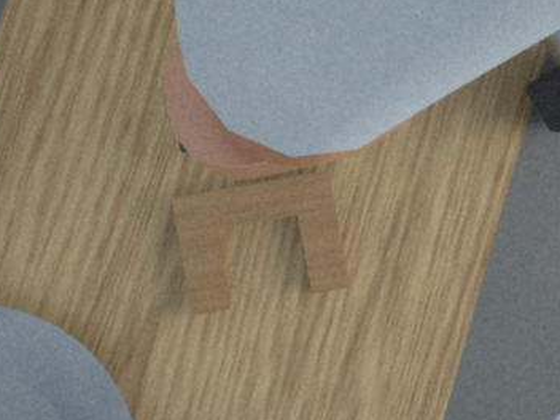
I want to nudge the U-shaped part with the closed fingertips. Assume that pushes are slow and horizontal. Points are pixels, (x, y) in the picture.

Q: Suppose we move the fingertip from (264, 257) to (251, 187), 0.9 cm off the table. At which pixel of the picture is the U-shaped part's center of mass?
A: (258, 232)

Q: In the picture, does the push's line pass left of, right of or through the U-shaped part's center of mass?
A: Through it

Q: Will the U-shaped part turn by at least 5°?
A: No.
